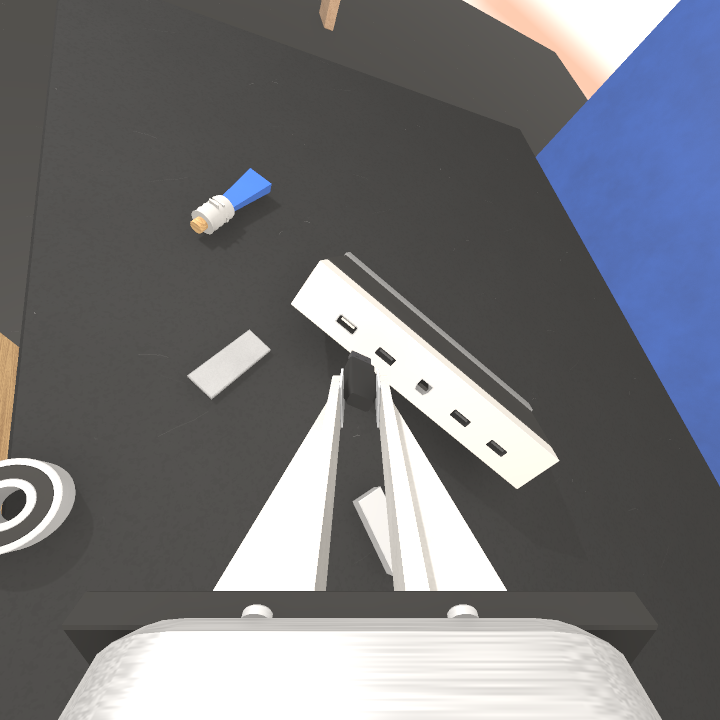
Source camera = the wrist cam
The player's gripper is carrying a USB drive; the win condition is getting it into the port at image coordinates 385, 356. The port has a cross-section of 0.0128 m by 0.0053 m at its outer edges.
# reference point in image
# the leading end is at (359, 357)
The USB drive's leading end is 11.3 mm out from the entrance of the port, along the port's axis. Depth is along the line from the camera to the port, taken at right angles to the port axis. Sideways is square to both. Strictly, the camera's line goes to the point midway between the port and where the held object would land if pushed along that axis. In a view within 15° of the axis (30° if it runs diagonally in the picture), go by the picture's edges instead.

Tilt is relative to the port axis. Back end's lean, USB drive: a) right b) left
a
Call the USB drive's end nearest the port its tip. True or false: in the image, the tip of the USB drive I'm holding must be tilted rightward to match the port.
True
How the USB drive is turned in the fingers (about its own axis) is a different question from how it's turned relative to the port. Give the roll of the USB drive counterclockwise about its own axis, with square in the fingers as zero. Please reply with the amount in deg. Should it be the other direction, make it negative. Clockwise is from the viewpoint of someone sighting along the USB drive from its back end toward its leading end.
-26
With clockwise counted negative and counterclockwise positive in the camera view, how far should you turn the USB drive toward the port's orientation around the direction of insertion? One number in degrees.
-11°
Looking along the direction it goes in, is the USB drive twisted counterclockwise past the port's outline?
Yes.
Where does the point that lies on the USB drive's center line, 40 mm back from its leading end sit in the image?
(359, 394)
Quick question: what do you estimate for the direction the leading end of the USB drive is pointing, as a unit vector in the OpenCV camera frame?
[0.00, -0.43, 0.90]
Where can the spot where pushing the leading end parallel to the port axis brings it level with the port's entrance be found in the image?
(363, 351)
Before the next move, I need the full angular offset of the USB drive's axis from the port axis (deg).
13°
